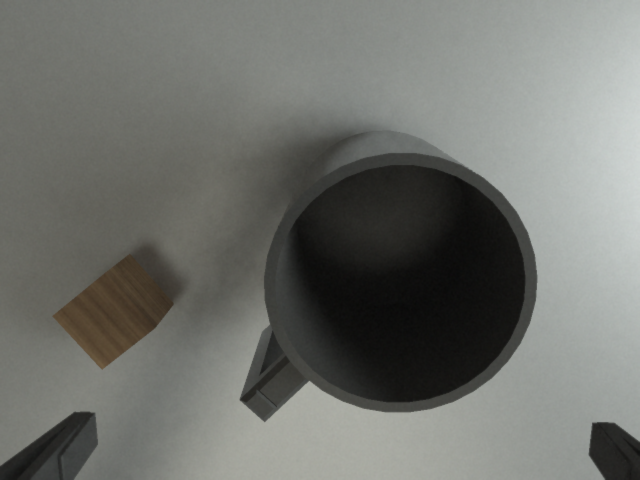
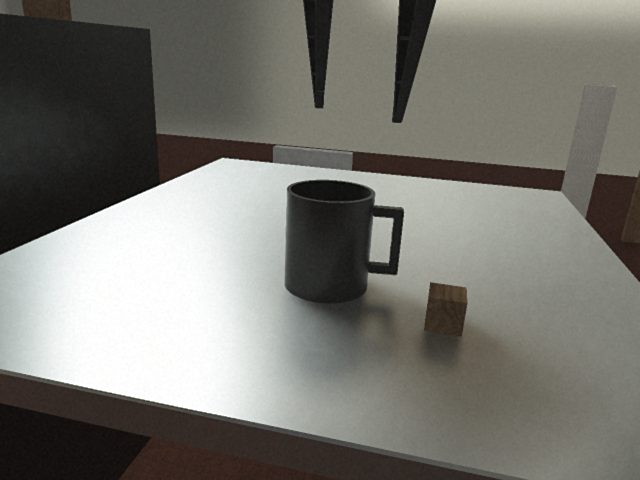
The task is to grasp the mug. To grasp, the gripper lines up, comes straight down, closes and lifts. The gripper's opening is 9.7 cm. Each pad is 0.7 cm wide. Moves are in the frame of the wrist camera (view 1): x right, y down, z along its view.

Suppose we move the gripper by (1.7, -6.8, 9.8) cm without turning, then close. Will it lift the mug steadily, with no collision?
No
